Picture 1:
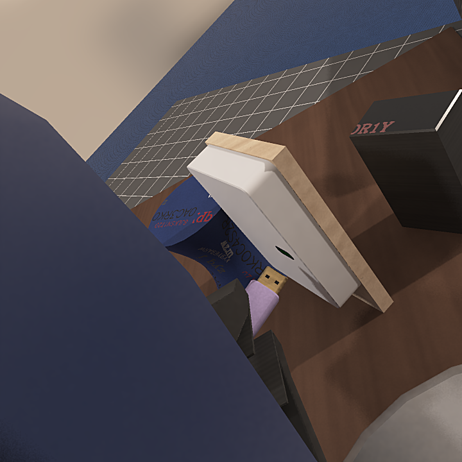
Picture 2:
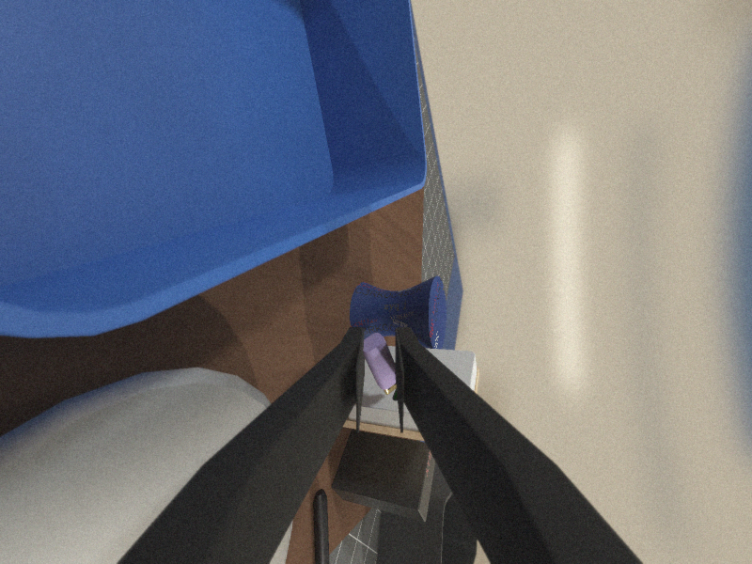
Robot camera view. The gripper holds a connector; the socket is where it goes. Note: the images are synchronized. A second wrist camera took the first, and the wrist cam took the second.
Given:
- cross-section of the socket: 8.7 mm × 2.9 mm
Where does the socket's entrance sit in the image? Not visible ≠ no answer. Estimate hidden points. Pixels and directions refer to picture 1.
(284, 252)

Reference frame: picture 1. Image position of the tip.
(277, 272)

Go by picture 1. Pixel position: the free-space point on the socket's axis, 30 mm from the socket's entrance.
(224, 317)

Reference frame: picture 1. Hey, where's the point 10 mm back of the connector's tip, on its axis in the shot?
(260, 297)

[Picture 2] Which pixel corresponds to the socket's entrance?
(398, 393)

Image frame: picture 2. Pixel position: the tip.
(392, 389)

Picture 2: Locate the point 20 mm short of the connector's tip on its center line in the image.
(380, 362)

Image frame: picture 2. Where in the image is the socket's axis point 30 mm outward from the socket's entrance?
(386, 345)

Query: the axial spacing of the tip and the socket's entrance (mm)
7.1

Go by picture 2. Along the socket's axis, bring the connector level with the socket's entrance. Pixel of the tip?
(395, 399)

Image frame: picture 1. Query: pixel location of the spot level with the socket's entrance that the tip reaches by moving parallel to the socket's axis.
(292, 257)

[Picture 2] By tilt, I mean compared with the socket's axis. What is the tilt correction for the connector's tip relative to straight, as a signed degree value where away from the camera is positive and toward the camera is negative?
-8.5°

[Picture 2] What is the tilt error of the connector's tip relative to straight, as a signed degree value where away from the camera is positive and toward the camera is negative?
+8.5°

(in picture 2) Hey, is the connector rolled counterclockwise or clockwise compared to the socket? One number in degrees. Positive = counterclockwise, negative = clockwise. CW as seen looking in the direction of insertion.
-39.2

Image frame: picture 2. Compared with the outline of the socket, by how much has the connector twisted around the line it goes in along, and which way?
Clockwise, 39.2°.

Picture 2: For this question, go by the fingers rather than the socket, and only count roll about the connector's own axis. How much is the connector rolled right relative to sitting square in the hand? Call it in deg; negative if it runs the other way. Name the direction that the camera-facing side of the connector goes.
33.1

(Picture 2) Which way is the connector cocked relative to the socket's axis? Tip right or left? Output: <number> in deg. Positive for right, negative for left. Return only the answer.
6.1

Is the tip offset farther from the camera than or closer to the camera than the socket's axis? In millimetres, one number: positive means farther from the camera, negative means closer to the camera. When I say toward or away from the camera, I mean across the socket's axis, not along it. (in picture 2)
-3.7

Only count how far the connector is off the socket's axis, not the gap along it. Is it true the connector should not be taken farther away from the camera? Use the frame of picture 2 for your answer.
No

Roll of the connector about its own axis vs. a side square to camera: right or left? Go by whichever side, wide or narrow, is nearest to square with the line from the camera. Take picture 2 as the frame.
Right

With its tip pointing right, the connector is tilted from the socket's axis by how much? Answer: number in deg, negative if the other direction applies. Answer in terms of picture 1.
-7.5

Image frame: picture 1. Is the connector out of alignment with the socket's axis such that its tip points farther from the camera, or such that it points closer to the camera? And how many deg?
7.3° farther

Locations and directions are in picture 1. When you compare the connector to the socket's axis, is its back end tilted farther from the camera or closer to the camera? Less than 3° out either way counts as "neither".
Closer
